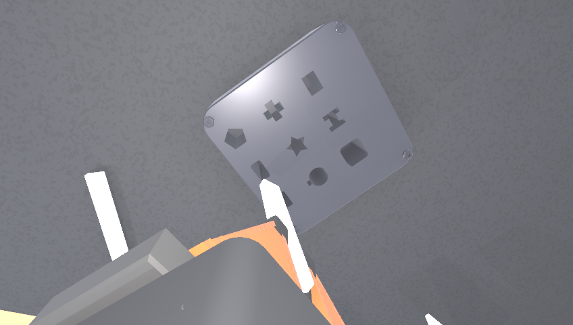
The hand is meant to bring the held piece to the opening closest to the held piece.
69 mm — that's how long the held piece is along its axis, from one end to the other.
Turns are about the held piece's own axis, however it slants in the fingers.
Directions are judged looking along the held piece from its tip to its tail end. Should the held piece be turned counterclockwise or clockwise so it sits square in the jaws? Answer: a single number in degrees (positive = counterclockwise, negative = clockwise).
24
